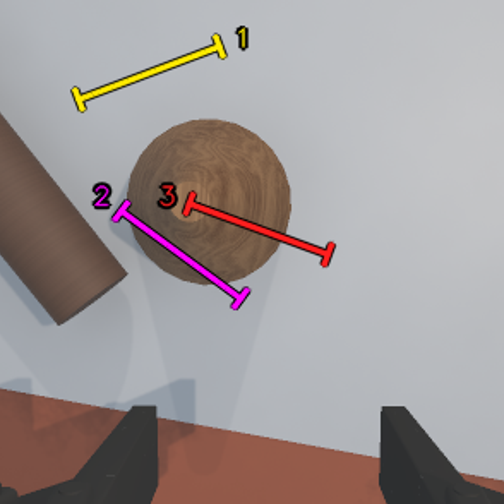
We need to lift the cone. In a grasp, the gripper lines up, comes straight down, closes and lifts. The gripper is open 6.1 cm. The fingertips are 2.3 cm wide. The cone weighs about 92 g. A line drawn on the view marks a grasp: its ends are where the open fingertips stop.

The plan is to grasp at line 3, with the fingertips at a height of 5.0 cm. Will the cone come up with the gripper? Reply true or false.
false
